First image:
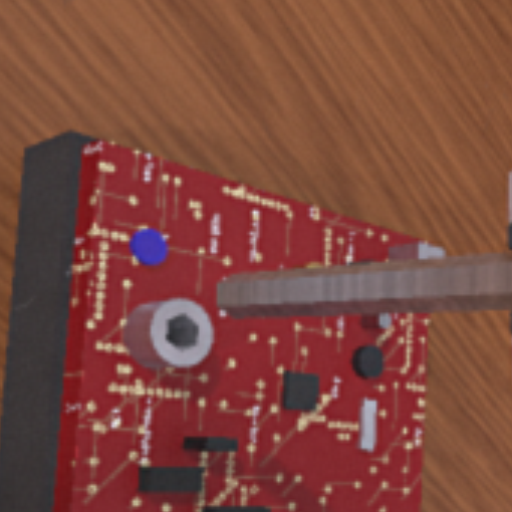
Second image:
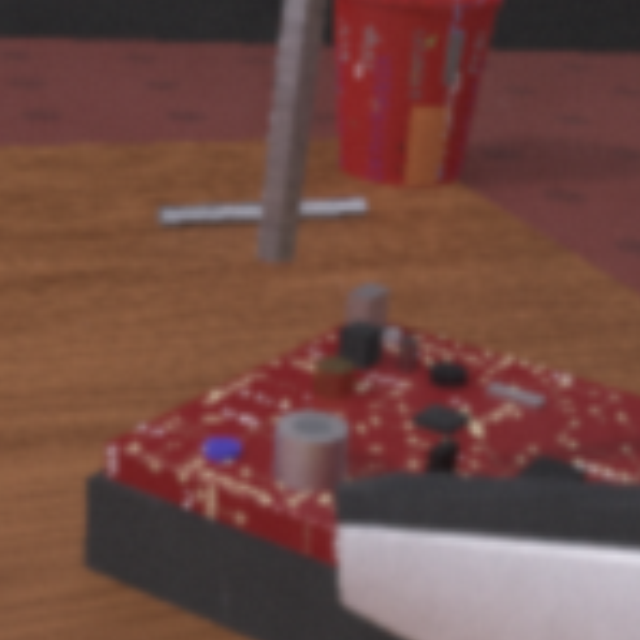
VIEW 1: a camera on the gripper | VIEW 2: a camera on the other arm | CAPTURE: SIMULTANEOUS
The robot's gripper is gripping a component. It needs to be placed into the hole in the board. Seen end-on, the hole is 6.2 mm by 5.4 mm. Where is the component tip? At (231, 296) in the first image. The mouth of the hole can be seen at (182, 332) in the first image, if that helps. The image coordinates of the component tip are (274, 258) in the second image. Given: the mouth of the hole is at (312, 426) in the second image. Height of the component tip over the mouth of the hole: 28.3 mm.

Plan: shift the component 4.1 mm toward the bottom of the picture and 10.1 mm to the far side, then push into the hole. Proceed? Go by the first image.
No. Swing the component's back end 3° toward the top of the picture, pivoting on its tip. Turn it 6° clockwise, as seen from its back end. Then make that move, and guide it straight in.
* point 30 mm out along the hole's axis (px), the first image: (307, 317)
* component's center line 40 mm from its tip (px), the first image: (463, 283)
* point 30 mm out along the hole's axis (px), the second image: (327, 230)
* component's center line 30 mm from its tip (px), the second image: (300, 37)
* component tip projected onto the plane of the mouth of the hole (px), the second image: (262, 449)
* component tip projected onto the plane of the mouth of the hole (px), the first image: (116, 313)
